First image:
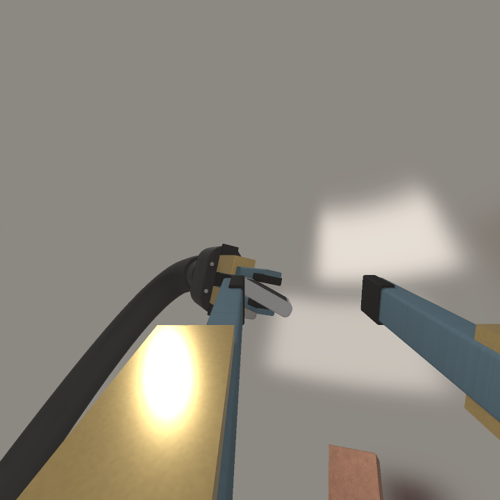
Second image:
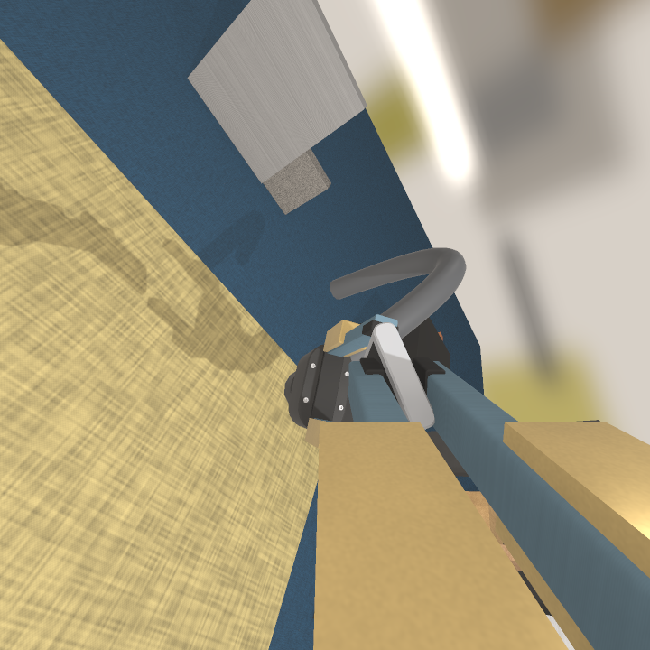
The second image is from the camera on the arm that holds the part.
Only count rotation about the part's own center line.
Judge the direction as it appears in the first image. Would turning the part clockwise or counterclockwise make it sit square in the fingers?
Counterclockwise
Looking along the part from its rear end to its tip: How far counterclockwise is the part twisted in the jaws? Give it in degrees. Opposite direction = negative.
+18
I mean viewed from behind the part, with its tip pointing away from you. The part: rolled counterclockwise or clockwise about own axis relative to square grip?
Counterclockwise
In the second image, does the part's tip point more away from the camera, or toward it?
Away
